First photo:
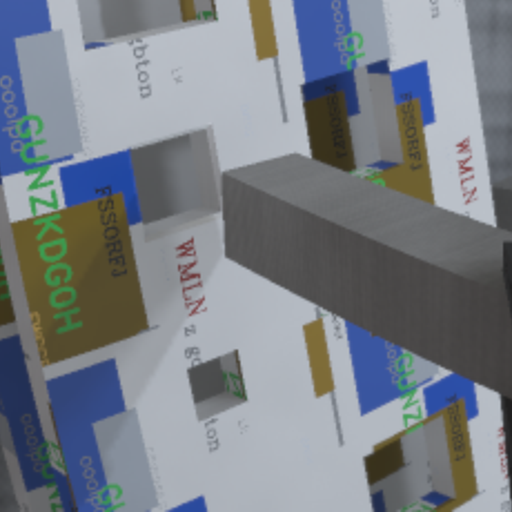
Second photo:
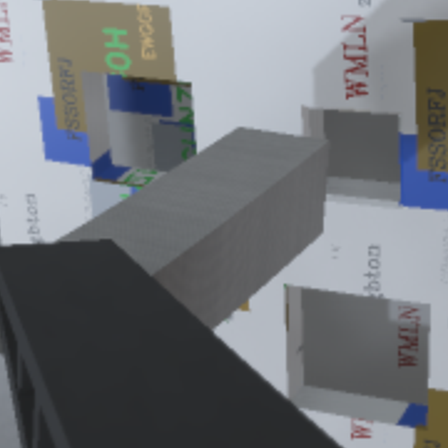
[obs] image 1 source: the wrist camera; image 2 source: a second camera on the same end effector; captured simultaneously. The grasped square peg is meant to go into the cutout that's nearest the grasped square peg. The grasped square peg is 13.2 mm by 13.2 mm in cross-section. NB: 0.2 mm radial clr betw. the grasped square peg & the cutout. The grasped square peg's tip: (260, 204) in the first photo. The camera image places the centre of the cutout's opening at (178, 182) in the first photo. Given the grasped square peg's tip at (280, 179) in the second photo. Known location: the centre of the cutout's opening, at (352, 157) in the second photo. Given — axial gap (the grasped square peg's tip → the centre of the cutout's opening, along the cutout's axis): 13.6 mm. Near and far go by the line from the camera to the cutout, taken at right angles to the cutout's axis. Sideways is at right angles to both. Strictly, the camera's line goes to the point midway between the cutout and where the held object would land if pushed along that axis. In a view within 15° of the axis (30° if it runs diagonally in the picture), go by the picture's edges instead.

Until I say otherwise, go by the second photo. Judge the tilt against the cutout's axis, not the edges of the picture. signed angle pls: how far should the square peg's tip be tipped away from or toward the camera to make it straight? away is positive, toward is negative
-7°
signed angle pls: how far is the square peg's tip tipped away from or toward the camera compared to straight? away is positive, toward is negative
+7°
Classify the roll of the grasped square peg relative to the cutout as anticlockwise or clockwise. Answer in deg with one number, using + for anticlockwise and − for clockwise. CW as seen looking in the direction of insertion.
-3
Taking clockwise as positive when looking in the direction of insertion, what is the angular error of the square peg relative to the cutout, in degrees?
3°
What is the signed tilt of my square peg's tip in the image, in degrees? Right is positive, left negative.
5°
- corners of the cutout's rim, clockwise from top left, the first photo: (131, 150), (208, 128), (223, 212), (148, 237)
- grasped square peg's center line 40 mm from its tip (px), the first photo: (460, 292)
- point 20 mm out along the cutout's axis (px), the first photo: (255, 202)
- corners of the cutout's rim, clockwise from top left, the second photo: (306, 109), (397, 116), (399, 204), (310, 194)
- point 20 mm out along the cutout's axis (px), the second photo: (296, 224)
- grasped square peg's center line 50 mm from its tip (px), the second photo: (81, 325)
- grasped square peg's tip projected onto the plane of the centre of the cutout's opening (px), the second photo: (319, 136)
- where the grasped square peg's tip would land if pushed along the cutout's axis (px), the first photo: (209, 190)
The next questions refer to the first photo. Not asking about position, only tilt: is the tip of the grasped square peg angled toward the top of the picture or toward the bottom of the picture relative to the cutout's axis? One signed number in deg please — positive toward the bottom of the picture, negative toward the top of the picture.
-7
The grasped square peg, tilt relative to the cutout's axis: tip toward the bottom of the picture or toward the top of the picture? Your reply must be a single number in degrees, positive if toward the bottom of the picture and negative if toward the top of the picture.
-7
